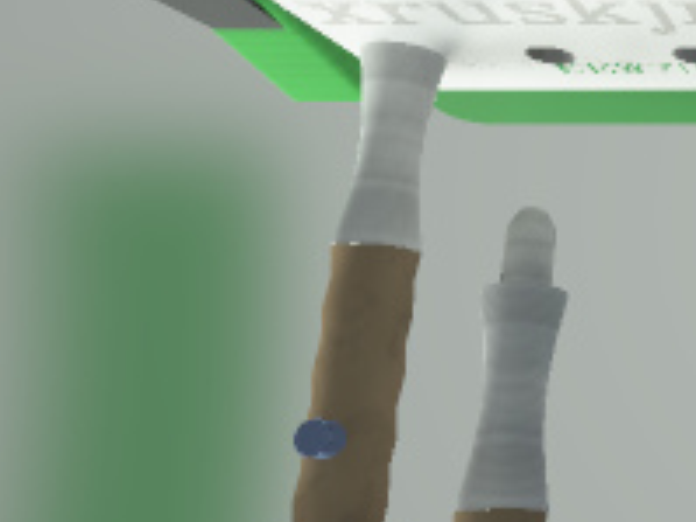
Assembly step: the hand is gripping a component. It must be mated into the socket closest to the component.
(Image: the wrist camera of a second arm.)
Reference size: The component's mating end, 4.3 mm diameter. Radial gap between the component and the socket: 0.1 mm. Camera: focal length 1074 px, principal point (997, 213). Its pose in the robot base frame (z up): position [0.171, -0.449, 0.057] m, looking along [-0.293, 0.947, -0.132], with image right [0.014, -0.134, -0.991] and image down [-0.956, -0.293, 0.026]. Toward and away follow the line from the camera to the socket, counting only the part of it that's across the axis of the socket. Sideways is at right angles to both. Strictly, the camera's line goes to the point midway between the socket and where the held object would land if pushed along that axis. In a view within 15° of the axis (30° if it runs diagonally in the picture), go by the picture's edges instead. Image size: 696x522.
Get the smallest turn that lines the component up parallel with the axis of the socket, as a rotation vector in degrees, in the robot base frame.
[-1, 2, -7]
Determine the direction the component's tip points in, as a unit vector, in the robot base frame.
[0.79, 0.61, -0.02]
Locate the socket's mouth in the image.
(550, 55)
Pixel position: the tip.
(533, 211)
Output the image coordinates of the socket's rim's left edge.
(524, 51)
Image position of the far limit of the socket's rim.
(549, 63)
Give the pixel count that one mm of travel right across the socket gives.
11.3
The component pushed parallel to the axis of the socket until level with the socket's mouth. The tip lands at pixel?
(550, 55)
